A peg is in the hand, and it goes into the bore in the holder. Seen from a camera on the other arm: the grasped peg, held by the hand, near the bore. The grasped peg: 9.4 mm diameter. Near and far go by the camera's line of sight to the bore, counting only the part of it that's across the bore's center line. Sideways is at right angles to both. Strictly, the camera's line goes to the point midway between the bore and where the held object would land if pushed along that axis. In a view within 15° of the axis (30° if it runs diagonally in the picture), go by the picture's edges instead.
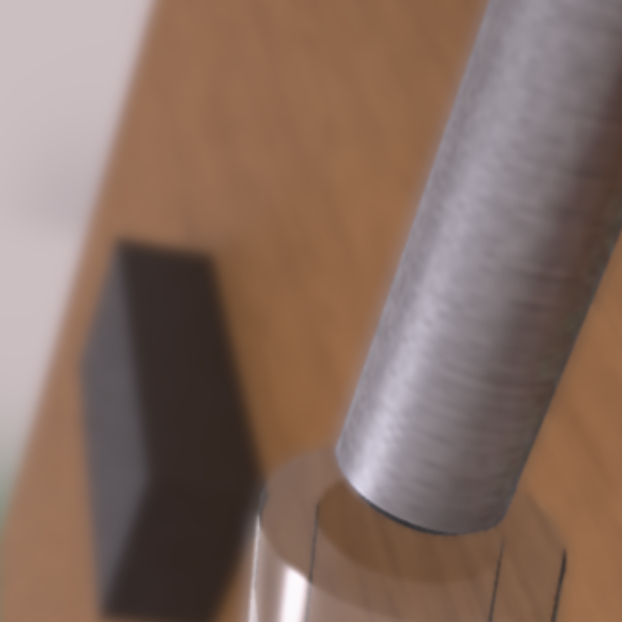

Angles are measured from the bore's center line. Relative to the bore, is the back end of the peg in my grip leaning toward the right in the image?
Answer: Yes
